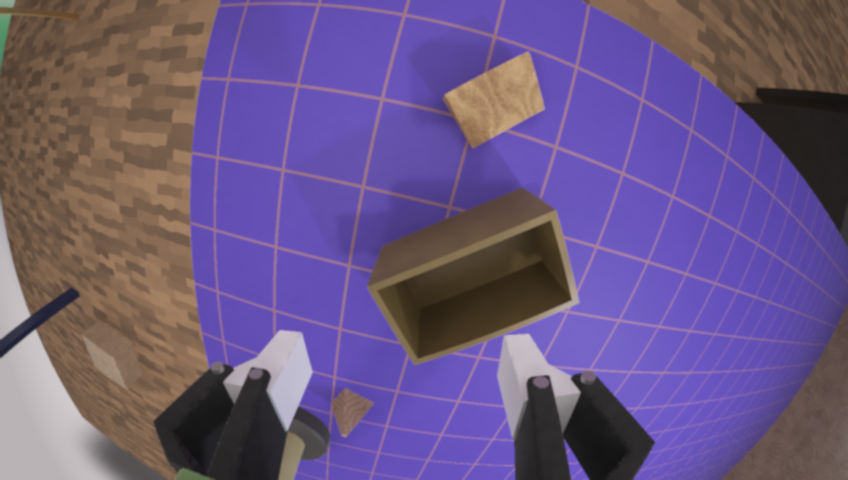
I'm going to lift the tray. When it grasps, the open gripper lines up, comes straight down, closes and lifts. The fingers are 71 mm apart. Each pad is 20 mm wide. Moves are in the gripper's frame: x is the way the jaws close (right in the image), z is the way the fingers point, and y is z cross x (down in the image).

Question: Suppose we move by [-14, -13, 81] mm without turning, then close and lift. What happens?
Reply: A finger hits the tray on the way in.

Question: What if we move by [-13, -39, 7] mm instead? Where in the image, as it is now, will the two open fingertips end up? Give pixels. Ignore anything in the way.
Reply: [262, 251] and [469, 251]

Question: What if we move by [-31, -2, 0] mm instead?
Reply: [237, 341] and [412, 355]
